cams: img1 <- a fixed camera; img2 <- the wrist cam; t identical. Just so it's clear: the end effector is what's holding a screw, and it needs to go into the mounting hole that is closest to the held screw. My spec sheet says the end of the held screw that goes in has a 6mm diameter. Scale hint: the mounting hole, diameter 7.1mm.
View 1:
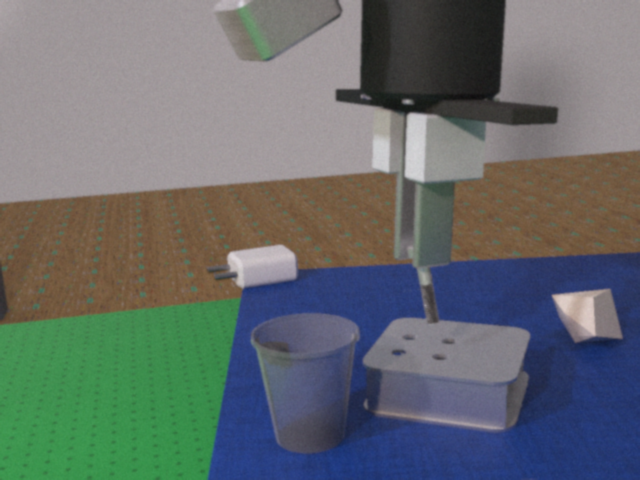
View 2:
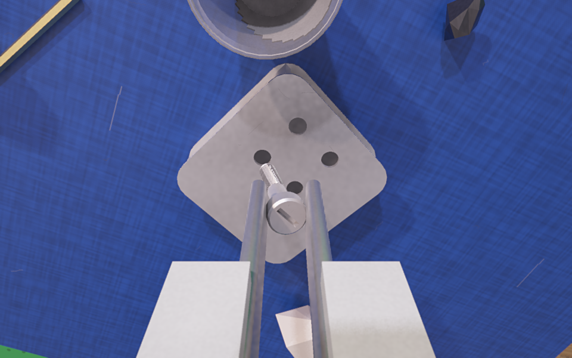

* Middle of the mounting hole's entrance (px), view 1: [440, 356]
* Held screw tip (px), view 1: [433, 323]
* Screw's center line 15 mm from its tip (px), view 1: [427, 290]
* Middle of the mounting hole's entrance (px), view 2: [262, 157]
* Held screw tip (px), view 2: [267, 170]
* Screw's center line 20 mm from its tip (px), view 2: [277, 193]
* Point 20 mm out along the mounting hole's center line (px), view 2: [259, 180]
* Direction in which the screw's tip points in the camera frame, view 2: [-0.20, -0.38, 0.90]
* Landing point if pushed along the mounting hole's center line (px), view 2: [269, 153]
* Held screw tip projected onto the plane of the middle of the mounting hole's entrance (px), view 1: [433, 355]
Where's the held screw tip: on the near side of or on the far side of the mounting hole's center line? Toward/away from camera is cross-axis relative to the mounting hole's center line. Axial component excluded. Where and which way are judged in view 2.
Near side
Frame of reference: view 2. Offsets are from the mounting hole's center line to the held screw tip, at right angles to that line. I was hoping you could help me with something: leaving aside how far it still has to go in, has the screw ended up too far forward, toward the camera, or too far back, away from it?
forward
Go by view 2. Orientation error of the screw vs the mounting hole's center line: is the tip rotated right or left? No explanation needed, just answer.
Left
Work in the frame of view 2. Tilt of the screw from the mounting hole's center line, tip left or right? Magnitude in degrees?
Left, 11°
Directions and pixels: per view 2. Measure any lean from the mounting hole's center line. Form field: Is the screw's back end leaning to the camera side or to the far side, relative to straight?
The back end leans 5° to the camera side.
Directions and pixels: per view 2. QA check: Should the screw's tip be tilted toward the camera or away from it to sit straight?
The tip should be tilted 5° toward the camera.
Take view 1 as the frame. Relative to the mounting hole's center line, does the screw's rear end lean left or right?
Left
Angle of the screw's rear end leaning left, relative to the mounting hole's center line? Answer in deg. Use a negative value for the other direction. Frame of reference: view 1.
10
